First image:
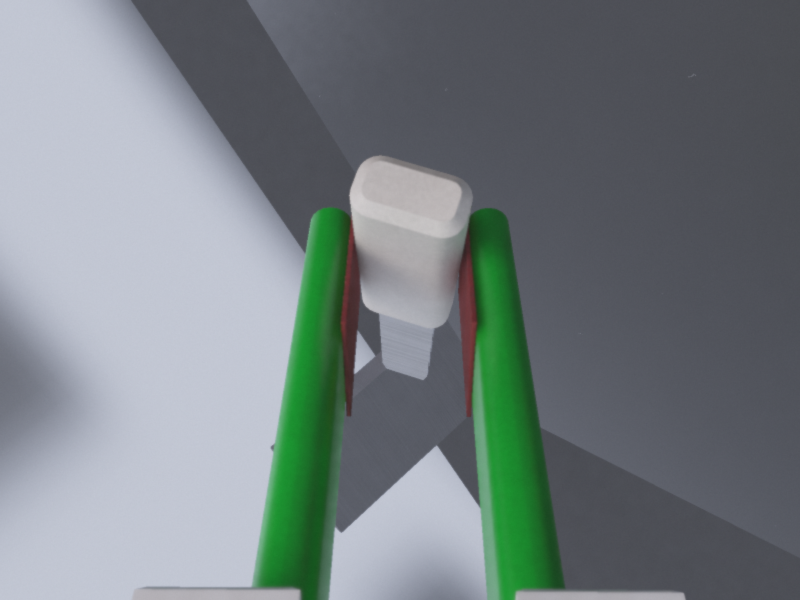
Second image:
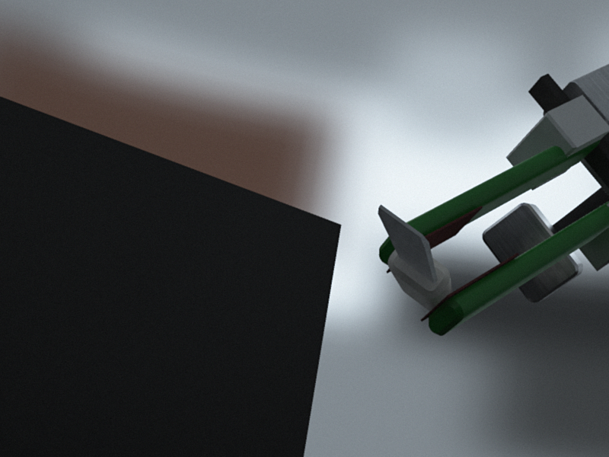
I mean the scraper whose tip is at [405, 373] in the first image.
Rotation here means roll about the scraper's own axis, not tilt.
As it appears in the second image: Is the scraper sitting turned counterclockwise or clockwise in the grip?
Counterclockwise

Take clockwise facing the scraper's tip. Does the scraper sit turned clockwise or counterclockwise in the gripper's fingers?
Counterclockwise

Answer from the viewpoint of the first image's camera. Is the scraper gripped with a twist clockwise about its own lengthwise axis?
Yes
